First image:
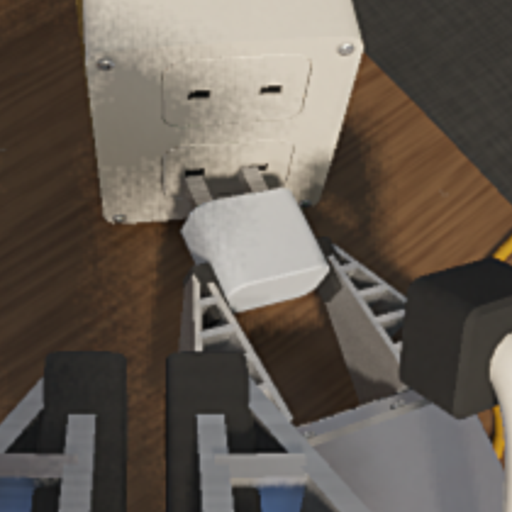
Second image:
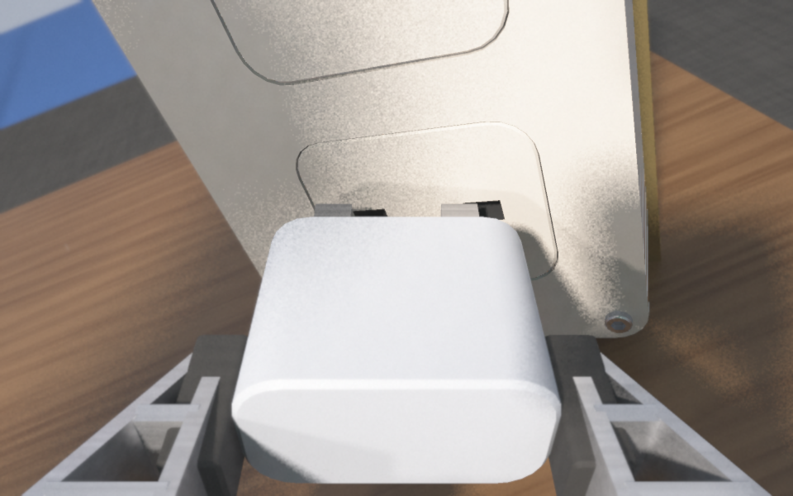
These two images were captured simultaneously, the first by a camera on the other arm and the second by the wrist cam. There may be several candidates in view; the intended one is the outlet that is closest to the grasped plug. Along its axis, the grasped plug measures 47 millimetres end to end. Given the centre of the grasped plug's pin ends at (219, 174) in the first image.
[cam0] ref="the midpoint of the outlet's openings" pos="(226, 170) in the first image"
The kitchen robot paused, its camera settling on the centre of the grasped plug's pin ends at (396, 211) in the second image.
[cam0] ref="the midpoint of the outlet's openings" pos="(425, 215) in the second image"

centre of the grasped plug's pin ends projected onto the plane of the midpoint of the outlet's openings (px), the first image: (217, 164)

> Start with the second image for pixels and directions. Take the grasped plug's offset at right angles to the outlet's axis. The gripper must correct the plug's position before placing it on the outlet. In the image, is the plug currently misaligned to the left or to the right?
To the left
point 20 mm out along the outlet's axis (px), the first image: (233, 221)

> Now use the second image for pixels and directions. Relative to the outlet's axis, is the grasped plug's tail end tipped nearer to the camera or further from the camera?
nearer

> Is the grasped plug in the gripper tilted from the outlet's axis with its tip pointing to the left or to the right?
left

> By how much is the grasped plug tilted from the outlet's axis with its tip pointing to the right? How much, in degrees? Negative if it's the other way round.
-13.3
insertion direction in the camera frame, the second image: [0.26, -0.68, 0.68]
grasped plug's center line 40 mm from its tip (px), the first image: (266, 274)
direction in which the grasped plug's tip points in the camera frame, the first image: [-0.35, -0.83, 0.44]

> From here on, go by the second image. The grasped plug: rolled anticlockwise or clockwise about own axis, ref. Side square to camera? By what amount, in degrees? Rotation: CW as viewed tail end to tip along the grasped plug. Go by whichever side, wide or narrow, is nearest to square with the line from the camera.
0.0 degrees

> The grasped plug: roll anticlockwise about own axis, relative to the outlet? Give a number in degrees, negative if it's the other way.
-17.4

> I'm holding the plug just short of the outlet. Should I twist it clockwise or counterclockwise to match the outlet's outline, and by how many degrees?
Counterclockwise, 17.4 degrees.
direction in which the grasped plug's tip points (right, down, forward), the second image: [0.00, -0.64, 0.77]
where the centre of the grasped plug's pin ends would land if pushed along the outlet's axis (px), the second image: (402, 197)

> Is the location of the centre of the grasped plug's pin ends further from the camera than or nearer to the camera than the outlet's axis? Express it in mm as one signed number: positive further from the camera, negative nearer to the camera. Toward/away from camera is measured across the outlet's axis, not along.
-2

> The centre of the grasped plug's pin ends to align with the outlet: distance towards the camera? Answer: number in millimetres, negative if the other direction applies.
-2
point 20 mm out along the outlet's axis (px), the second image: (397, 294)
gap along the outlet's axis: 4 mm
